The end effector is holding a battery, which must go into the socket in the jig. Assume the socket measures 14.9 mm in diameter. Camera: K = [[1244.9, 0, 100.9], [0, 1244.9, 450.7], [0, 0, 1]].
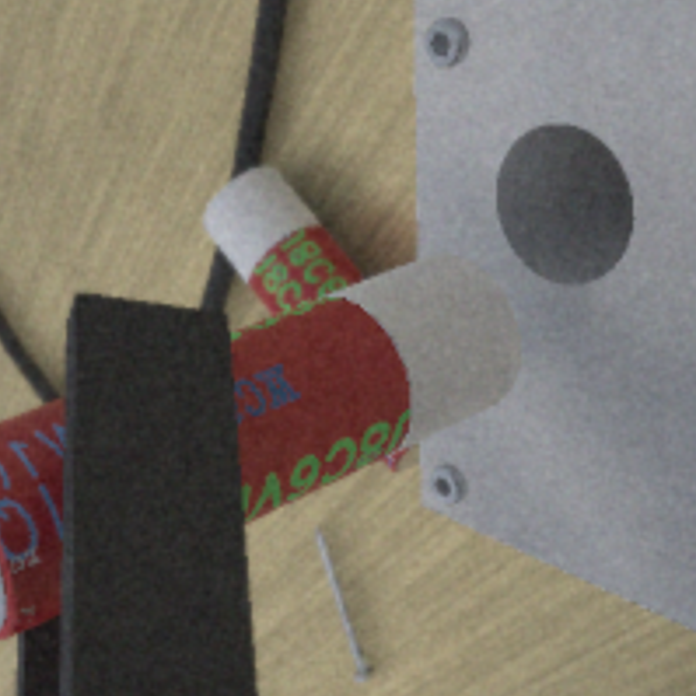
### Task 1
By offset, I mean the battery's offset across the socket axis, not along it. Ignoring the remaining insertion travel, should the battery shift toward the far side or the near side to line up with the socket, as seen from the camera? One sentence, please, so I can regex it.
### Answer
It should shift toward the near side.
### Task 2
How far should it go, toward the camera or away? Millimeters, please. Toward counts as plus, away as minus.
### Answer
+2.9 mm
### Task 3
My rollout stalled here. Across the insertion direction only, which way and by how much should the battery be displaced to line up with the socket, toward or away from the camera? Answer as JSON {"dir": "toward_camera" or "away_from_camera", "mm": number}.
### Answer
{"dir": "toward_camera", "mm": 2.9}
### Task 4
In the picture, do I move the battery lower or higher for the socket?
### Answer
Move it higher in the picture.
